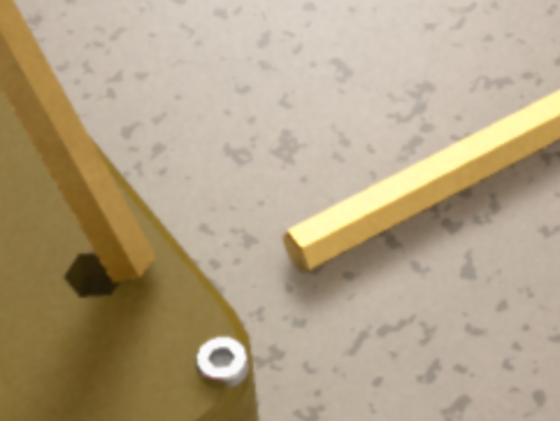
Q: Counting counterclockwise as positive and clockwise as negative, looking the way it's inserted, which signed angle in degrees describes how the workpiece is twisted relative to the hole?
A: -8°

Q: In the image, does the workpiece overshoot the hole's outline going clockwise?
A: Yes.

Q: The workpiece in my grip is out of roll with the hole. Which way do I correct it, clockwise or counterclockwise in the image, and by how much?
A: Counterclockwise, by 8°.

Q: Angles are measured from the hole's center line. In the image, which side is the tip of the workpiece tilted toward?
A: Right

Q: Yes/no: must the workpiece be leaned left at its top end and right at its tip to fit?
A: no

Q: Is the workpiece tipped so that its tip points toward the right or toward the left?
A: Its tip points toward the right.

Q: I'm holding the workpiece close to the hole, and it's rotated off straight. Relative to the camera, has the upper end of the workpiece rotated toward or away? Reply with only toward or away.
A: away

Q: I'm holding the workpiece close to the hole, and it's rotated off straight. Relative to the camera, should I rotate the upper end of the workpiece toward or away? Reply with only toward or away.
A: toward

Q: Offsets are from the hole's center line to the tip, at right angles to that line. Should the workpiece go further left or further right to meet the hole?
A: left

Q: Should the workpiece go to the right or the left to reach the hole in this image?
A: The left

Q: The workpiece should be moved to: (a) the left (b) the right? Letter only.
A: a
